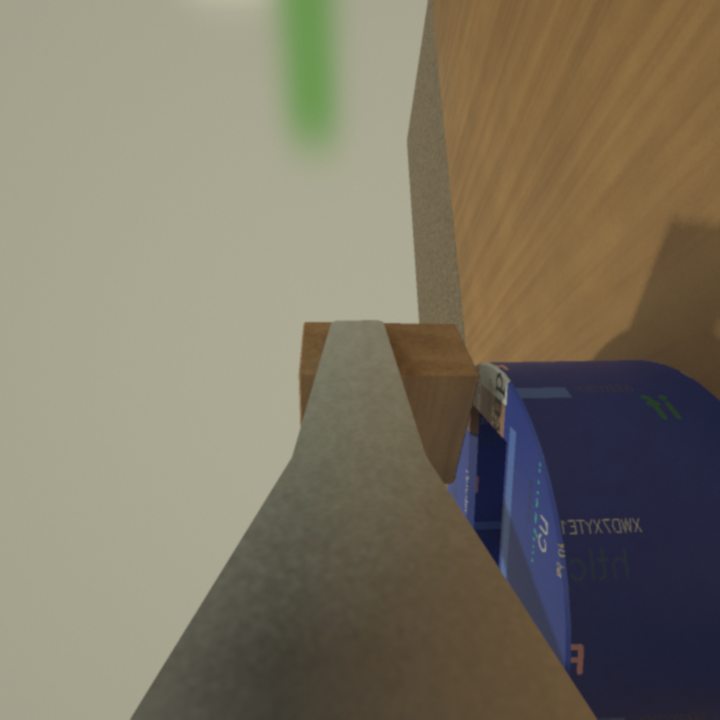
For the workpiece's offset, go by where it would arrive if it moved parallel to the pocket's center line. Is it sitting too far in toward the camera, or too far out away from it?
Too far in toward the camera
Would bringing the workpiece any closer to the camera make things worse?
Yes
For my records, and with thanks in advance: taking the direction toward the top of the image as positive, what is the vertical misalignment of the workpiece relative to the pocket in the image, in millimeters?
+24 mm
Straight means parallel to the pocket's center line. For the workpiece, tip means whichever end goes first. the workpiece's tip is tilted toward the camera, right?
no
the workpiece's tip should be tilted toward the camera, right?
yes
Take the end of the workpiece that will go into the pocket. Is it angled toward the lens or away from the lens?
Away from the lens
